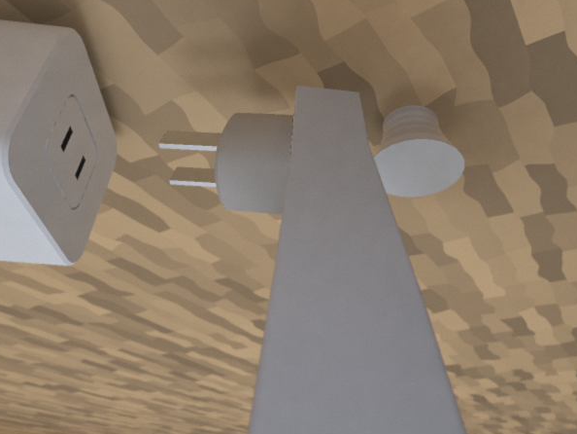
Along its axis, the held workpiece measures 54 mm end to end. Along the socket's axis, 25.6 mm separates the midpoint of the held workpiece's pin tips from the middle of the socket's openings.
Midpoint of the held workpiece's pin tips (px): (167, 157)
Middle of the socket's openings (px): (73, 153)
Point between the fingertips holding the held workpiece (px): (317, 159)
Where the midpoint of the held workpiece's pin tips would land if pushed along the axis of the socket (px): (74, 148)
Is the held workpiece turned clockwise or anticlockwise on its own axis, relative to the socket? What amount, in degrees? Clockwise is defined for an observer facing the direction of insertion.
Clockwise, 14°
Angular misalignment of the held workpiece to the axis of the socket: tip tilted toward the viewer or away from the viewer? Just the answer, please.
Away
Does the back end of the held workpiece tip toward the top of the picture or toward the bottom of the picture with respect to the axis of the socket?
Up
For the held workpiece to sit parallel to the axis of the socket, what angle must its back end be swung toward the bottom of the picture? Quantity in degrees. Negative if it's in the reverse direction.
+2
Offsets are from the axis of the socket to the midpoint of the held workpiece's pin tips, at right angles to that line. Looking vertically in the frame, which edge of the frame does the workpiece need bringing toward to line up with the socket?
The bottom edge
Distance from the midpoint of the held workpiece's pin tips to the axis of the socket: 1.3 mm
